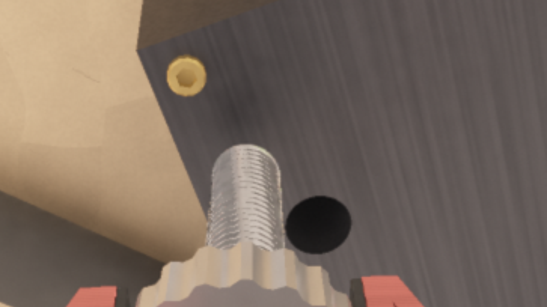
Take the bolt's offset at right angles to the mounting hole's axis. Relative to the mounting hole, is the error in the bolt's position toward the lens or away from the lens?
Toward the lens
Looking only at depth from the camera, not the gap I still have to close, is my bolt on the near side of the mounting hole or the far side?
It's on the near side.
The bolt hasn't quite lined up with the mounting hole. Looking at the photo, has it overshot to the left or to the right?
It has overshot to the left.
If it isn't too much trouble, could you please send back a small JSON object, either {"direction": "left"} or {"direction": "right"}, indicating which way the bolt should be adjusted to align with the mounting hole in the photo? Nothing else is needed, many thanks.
{"direction": "right"}
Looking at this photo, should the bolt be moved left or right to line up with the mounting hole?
It should be moved right.
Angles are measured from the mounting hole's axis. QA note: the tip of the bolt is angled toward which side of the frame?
Right
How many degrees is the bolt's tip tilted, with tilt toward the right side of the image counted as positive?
3°
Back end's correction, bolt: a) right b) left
a
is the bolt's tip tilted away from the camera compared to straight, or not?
yes
